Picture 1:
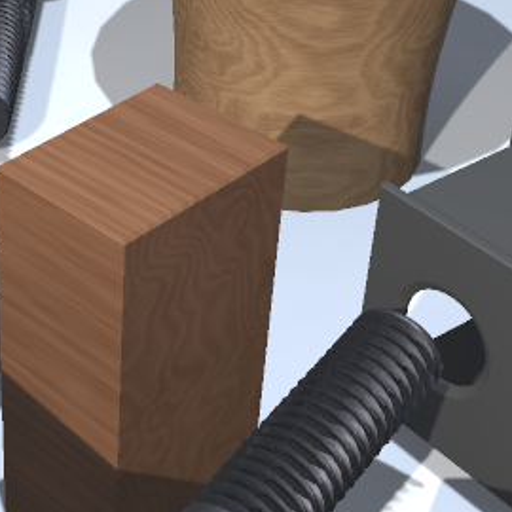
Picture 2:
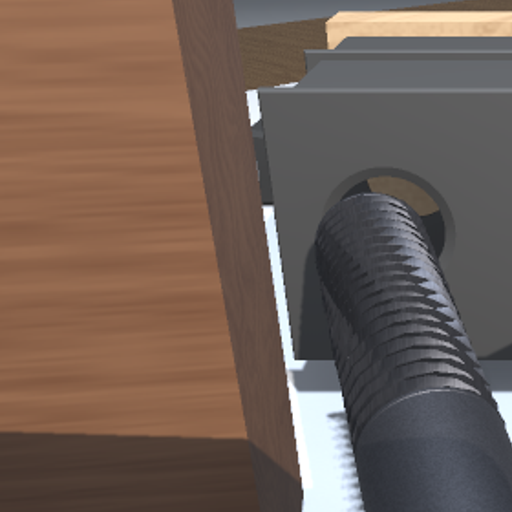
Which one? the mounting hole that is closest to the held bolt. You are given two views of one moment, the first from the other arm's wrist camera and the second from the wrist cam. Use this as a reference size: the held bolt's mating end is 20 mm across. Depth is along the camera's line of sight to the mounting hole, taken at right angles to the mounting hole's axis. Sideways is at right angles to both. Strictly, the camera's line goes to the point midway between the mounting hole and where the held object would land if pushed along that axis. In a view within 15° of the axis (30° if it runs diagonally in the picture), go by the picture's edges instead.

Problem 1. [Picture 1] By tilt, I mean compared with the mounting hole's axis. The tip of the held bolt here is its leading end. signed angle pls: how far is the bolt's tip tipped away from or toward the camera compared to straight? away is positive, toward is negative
+4°
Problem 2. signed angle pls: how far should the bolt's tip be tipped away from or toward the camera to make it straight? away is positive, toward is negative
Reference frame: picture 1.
-4°
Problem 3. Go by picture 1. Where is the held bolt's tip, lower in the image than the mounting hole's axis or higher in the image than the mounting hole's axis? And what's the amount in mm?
2.6 mm higher
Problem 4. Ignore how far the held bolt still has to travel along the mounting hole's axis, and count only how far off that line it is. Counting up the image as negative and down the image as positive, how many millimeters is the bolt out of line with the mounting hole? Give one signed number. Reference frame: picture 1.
-2.6 mm
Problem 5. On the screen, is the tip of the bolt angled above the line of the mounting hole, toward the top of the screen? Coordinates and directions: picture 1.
Yes
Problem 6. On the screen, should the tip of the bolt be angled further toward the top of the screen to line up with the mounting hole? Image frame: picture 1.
No
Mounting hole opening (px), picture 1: (439, 340)
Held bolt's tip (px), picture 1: (398, 346)
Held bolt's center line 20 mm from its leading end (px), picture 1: (345, 409)
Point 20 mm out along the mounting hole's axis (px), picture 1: (366, 379)
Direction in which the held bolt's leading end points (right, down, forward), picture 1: [0.65, -0.54, 0.53]
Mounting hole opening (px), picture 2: (388, 233)
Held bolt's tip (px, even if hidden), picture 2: (370, 242)
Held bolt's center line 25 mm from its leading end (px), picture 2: (391, 314)
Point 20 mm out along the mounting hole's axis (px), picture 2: (372, 274)
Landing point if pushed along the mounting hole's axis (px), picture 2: (378, 223)
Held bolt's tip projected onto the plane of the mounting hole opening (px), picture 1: (434, 328)
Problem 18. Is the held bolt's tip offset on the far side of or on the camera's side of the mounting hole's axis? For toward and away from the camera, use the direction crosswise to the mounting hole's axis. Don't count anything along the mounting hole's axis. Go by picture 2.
Camera's side
